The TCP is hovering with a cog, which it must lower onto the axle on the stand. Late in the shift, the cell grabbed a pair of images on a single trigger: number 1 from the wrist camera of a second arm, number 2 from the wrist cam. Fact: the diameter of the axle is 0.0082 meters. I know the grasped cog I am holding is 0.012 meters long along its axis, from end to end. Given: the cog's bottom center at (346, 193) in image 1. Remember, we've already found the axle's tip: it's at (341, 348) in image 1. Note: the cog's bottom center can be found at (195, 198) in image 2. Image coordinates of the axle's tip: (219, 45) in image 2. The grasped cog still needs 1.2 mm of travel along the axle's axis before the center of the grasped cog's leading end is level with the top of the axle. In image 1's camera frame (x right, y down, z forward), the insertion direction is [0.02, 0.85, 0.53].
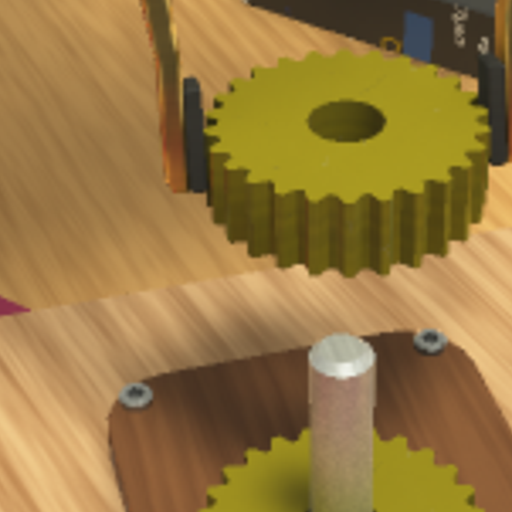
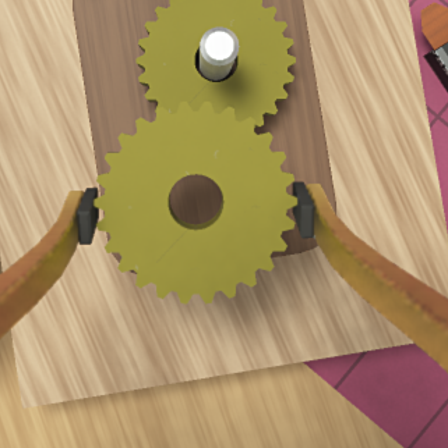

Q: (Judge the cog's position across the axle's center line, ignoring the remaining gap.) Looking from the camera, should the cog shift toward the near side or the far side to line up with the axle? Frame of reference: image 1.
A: Near side

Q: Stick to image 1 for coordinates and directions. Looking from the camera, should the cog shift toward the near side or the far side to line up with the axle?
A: Near side
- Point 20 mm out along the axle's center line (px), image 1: (341, 217)
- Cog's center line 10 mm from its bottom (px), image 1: (346, 133)
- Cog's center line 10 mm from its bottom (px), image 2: (195, 201)
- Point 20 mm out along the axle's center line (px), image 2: (222, 32)
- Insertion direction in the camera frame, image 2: [-0.03, 0.05, 1.00]
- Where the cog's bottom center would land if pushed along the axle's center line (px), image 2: (195, 198)
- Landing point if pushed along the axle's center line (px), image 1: (346, 200)

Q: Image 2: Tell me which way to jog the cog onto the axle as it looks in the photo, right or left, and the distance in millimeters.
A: Right, 4.9 millimeters

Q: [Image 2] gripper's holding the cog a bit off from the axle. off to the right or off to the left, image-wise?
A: to the left
